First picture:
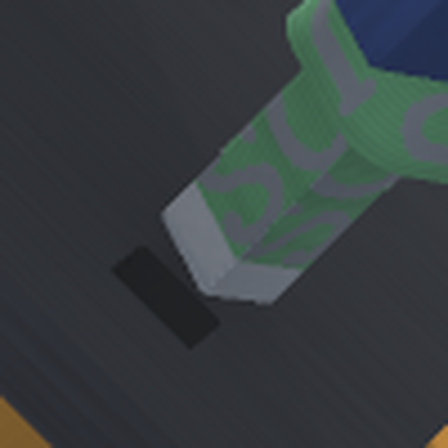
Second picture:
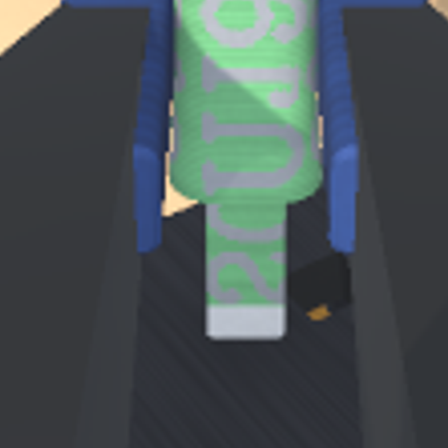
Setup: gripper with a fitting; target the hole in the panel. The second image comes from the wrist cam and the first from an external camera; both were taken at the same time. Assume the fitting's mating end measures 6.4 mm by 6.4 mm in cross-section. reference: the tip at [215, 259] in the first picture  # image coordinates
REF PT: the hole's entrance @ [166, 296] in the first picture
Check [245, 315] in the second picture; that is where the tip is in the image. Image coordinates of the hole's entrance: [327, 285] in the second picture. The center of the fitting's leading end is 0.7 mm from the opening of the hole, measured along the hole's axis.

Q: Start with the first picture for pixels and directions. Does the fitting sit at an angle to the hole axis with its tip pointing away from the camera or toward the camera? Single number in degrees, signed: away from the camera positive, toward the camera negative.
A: 7
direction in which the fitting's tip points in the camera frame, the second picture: [0.00, 0.92, 0.39]
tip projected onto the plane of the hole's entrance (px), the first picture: [207, 267]
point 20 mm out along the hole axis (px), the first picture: [383, 70]
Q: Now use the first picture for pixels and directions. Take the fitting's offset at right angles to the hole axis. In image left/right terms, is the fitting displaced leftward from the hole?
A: No
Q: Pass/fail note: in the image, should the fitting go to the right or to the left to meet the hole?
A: To the left
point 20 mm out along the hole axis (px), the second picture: [309, 102]
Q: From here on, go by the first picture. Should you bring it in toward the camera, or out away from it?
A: In toward the camera
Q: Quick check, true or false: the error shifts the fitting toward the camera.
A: False
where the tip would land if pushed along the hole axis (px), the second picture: [246, 321]
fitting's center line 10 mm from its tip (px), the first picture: [316, 158]
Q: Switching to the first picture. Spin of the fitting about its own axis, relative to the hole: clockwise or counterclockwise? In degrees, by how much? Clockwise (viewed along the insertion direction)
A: clockwise, 30°
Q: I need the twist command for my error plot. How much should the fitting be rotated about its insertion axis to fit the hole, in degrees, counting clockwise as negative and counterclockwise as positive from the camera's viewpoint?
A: 30°
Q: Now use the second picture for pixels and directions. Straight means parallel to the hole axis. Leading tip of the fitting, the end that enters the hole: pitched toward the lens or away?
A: Toward the lens
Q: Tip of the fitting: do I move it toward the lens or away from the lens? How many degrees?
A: Away from the lens, 5°
